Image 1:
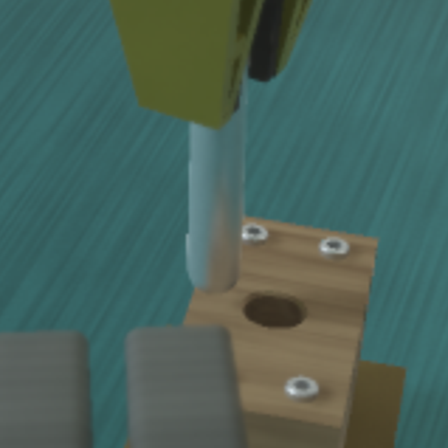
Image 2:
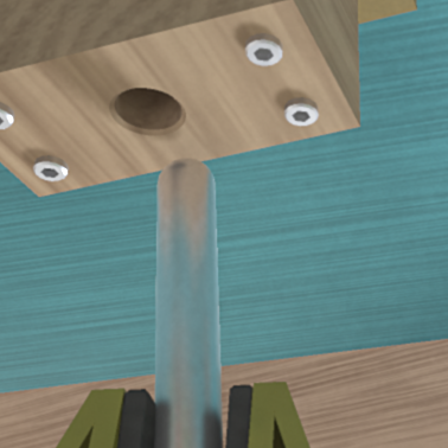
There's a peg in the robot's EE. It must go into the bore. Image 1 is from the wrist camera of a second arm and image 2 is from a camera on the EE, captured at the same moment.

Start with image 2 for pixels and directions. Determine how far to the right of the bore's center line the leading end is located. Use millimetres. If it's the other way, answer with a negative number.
5
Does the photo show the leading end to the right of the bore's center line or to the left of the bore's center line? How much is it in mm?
5 mm right
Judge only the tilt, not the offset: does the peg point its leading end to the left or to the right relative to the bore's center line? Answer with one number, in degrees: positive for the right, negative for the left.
-6
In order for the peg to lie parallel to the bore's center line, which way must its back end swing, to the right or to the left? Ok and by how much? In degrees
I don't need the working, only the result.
6° left
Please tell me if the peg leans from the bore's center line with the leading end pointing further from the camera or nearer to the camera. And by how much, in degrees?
0°
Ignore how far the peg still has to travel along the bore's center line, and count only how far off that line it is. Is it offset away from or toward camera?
Away
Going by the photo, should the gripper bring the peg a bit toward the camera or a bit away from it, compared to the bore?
A bit toward the camera, 6 mm.
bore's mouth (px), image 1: [274, 309]
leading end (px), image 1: [213, 289]
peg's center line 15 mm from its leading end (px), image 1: [216, 192]
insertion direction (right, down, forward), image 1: [-0.06, 0.86, 0.50]
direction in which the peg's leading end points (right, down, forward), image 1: [0.02, 0.83, 0.56]
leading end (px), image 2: [186, 163]
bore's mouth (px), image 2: [147, 112]
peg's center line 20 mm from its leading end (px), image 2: [187, 310]
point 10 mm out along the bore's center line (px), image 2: [137, 181]
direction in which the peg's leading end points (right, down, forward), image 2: [-0.14, -0.83, 0.54]
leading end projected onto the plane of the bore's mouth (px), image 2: [187, 149]
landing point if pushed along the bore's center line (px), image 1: [212, 303]
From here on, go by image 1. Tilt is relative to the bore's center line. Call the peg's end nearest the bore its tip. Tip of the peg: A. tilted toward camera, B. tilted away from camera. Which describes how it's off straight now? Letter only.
B
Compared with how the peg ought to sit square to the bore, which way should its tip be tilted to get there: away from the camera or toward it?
Toward it
